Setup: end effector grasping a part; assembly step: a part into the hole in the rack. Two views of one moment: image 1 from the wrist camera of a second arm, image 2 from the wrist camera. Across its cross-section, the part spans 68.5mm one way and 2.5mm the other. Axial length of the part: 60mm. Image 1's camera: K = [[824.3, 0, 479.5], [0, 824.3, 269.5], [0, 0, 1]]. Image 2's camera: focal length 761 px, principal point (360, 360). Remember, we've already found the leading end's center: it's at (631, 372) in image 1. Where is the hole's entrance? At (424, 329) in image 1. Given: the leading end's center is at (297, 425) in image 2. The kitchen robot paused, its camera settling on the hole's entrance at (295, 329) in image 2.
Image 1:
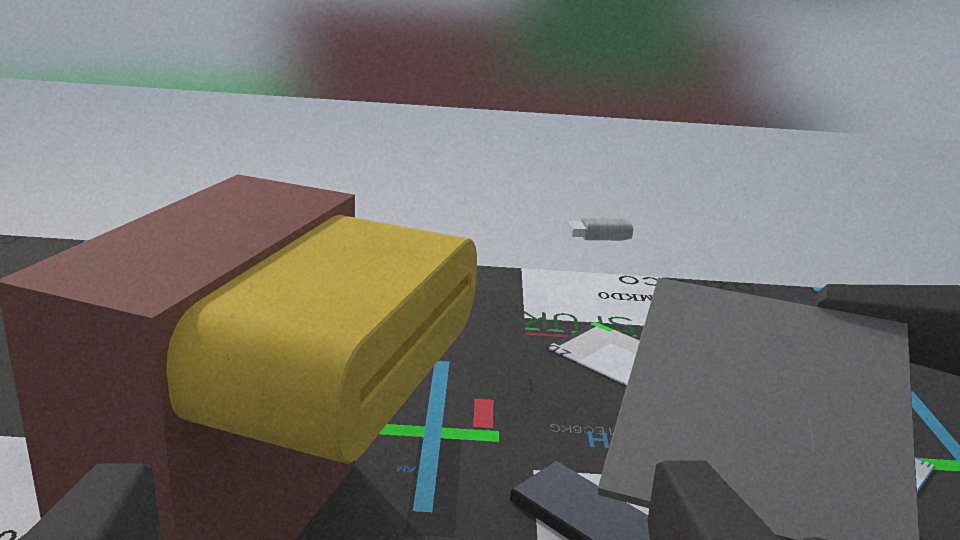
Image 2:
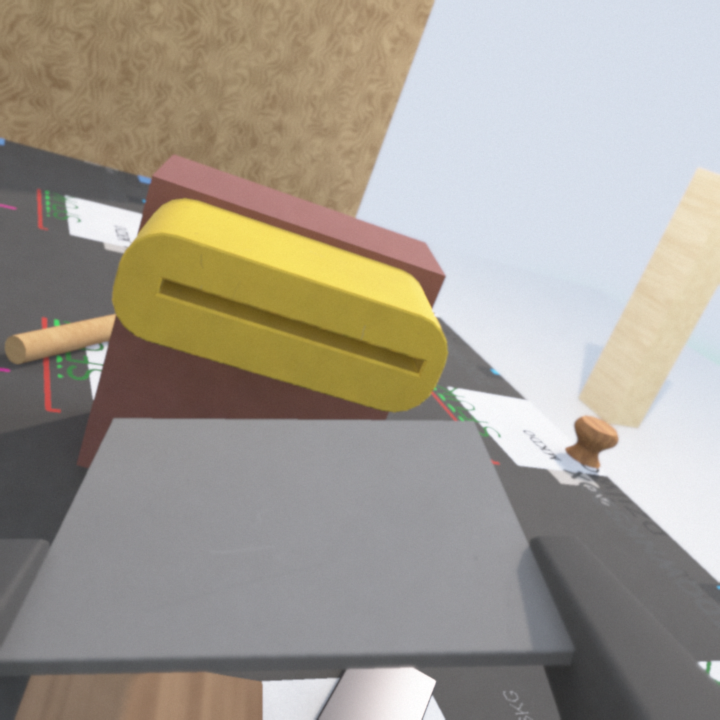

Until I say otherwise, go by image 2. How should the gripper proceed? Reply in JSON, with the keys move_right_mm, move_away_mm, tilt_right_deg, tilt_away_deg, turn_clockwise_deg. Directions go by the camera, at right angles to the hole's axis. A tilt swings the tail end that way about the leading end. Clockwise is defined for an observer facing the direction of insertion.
{"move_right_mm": -0.4, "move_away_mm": 0.2, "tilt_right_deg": 0, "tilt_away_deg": 0, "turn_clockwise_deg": 18}
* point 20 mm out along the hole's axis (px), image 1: (499, 346)
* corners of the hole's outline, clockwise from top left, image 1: (471, 272), (470, 284), (361, 406), (361, 390)
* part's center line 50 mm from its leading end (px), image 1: (859, 423)
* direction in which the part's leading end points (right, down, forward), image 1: [-0.94, -0.18, 0.28]
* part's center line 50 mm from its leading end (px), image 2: (294, 603)
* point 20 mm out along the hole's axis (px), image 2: (295, 359)
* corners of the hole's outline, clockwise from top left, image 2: (161, 279), (424, 361), (418, 374), (157, 293)
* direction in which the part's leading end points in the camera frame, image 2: [-0.07, -0.39, 0.92]
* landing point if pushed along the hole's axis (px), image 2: (297, 328)
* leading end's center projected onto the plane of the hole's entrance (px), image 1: (424, 328)
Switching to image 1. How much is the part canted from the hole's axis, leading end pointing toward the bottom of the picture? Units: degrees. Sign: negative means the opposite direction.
0
